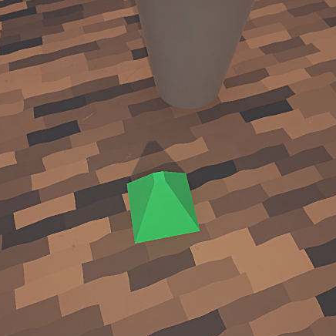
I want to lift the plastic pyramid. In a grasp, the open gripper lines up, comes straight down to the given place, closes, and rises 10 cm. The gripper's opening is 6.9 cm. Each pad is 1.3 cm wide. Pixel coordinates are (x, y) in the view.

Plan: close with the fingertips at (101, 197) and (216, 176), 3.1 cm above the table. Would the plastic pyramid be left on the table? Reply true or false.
false
